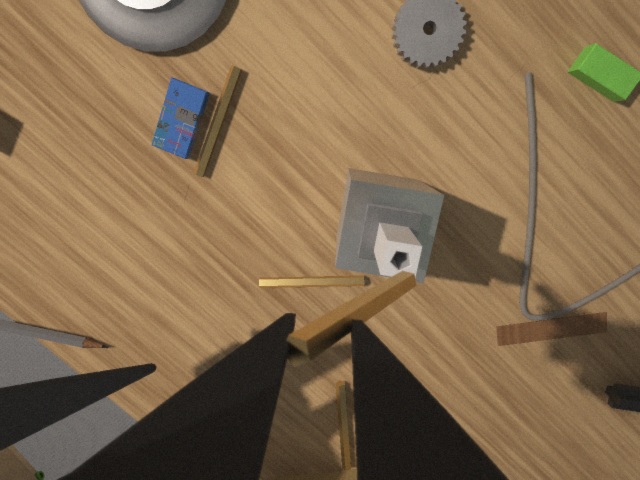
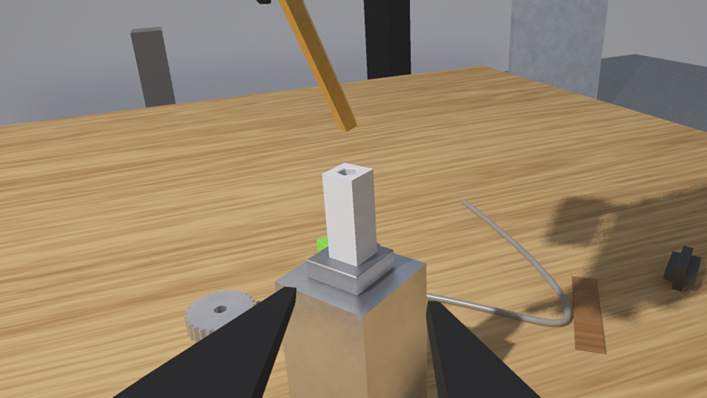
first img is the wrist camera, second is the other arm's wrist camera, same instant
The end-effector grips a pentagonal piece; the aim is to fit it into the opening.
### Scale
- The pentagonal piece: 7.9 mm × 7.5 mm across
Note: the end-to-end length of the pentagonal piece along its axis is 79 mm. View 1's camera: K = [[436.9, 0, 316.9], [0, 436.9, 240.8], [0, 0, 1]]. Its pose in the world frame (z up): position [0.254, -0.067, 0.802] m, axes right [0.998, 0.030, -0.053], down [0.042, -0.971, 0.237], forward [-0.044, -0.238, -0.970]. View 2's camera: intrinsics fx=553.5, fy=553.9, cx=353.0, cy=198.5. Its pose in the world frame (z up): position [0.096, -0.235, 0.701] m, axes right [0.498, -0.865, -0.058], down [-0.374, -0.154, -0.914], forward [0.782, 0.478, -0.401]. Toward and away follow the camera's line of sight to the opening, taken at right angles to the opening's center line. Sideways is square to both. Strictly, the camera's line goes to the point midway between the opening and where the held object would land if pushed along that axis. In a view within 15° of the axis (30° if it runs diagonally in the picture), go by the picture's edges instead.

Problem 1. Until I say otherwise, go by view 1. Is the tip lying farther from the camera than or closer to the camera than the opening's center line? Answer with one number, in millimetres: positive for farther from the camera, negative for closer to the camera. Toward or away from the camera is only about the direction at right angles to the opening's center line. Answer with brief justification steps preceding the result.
View 1: tip at [407, 280], opening at [401, 260]
View 2: tip at [348, 125], opening at [347, 171]
Let g be the gap along the axis, d the offset away from view 1's camera, and s the offset to the right in view 1
s ≈ -1.2 mm
In view 1 it looks 7.8 mm out along the axis: 0.31 g + 0.95 d + 0.01 s = 7.8
In view 2 it looks 18.7 mm out along the axis: 0.94 g - 0.02 d + 0.35 s = 18.7
Solving: g = 20.4 mm, d = 1.6 mm
So: 1.6
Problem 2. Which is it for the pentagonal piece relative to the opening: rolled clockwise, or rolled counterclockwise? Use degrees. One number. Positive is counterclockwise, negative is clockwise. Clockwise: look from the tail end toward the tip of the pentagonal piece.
4
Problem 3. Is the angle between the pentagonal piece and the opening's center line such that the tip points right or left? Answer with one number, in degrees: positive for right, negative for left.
22
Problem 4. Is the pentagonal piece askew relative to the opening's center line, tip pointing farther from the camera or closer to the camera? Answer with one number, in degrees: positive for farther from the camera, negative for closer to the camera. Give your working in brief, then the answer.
Tip at [407, 280]
50 mm back along its center line: [350, 316]
If it were straight, that would be at [433, 338]
The difference has a component of 43.5 px closer to the camera
At about 3.27 px/mm, that's 43.5 / 3.27 = 13.3 mm
Its tail end leans asin(13.3 / 50) = 15° that way, so its tip points farther from the camera
So: 15
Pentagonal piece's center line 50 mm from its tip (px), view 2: [299, 18]
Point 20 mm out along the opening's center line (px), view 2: [344, 125]
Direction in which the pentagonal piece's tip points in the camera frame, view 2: [0.33, 0.65, 0.69]
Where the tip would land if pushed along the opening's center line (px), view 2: [351, 172]
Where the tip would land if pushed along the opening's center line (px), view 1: [400, 265]
